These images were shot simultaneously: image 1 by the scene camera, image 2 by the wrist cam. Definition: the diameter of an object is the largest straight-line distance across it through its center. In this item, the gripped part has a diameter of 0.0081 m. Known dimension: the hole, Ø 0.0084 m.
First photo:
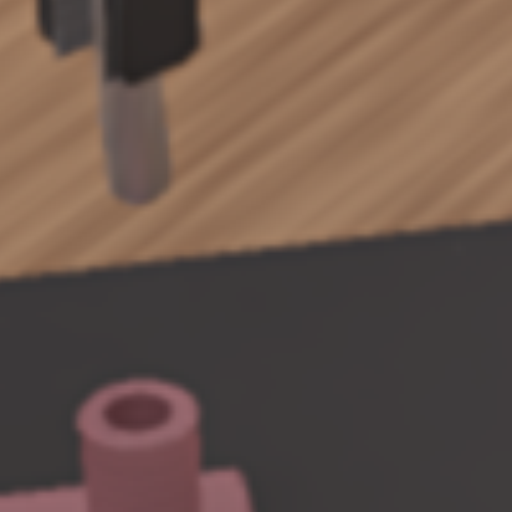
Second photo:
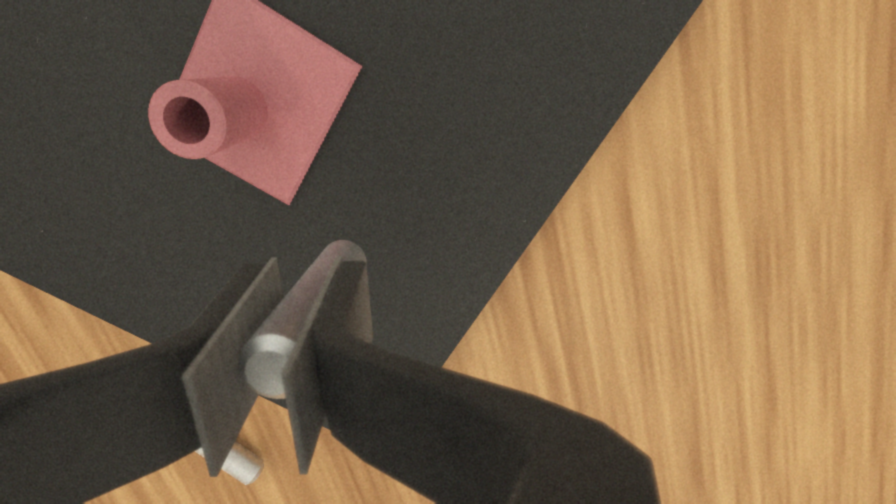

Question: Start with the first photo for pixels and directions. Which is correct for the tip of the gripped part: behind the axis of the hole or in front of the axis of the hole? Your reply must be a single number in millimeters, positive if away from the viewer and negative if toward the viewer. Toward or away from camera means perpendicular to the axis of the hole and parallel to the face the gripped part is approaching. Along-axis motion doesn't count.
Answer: 36.9

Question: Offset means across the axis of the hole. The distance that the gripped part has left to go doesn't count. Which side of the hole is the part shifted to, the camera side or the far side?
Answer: The far side, 36.9 mm.

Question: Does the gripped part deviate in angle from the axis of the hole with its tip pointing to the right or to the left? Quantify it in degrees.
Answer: 1.7 degrees right

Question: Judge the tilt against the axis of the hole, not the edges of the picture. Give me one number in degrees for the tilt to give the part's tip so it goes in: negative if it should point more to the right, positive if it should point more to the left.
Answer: +1.7°

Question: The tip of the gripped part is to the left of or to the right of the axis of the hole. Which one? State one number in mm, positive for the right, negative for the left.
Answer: 1.9

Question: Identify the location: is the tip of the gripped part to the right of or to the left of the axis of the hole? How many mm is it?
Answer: 1.9 mm right

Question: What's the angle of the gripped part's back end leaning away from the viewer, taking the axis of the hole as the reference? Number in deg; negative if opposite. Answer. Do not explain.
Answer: -2.3

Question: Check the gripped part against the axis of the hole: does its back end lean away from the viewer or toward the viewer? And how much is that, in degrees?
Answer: 2.3 degrees toward
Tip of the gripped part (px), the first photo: (140, 192)
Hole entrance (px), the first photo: (138, 412)
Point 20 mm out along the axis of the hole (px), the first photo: (129, 268)
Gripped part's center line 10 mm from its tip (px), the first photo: (134, 124)
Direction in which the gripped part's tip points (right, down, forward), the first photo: [0.13, 0.76, 0.64]
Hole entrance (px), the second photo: (186, 120)
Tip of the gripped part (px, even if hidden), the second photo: (345, 259)
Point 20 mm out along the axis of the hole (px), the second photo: (119, 136)
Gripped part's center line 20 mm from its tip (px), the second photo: (316, 303)
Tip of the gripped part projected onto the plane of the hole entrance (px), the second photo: (353, 244)
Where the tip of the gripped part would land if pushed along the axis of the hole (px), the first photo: (143, 246)

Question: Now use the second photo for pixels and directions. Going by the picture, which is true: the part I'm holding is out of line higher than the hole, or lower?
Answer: lower

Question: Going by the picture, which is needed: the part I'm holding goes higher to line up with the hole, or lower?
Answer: higher
